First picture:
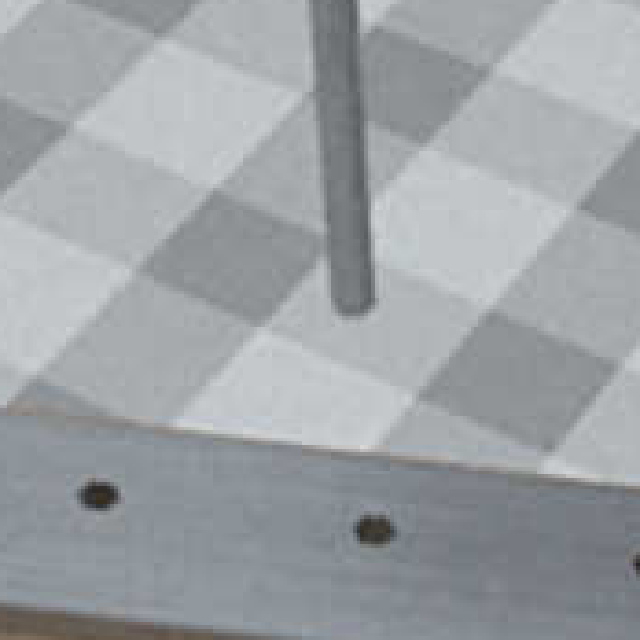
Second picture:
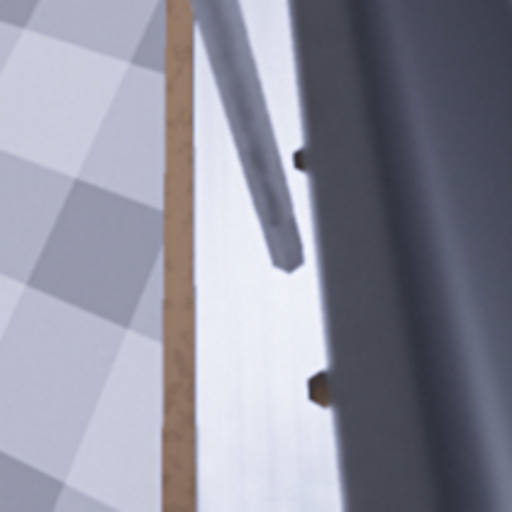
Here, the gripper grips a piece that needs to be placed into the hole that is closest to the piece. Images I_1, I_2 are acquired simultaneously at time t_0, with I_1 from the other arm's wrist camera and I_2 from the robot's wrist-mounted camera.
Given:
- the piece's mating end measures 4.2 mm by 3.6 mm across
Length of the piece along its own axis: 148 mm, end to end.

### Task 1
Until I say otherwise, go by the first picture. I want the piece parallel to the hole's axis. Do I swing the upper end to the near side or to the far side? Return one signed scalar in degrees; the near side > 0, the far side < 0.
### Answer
0
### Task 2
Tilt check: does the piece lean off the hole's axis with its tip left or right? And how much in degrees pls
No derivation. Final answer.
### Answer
Right, 5°
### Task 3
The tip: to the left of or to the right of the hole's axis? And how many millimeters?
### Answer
Left, 3.4 mm
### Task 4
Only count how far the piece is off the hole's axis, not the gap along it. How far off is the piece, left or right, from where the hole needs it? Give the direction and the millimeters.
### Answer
3.4 mm left
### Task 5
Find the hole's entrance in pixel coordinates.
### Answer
(374,530)
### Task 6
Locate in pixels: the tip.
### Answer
(353,306)
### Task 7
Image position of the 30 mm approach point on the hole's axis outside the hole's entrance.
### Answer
(391,304)
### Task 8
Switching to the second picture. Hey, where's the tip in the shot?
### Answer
(288,257)
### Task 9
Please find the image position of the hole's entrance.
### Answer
(323,389)
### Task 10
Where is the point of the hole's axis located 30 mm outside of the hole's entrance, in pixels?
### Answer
(288,287)
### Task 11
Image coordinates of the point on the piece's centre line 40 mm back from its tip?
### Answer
(221,25)
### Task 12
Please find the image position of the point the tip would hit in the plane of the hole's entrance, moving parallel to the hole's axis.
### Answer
(322,357)
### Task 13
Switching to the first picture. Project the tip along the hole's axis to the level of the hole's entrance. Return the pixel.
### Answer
(340,525)
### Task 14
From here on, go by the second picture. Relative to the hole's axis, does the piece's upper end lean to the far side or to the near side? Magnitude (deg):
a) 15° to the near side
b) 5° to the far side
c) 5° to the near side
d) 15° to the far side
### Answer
b
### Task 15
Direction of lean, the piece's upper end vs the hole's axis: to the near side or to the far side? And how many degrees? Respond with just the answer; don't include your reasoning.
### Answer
Far side, 5°
